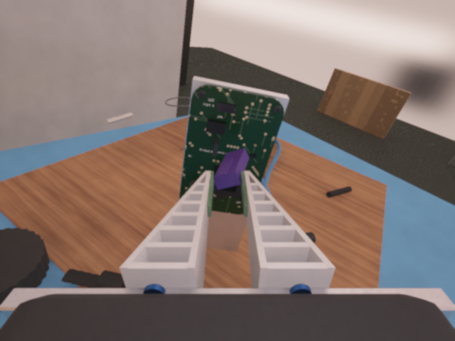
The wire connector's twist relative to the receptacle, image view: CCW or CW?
CCW
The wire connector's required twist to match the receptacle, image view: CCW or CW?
CW
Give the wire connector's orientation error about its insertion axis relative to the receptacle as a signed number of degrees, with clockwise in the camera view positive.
-37°
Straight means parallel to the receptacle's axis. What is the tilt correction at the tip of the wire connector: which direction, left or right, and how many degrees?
Left, 14°
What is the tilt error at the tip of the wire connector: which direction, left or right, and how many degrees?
Right, 14°
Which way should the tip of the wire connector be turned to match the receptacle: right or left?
Left
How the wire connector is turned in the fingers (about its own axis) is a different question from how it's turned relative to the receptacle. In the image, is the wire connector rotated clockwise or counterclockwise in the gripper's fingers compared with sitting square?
counterclockwise
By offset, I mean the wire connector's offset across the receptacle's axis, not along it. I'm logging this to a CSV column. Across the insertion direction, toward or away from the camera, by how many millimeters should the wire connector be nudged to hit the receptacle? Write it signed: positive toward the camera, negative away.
-28
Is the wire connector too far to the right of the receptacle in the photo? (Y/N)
Y
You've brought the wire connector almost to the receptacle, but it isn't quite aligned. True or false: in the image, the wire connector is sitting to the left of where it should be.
False
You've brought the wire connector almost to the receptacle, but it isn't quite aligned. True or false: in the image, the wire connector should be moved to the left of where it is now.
True
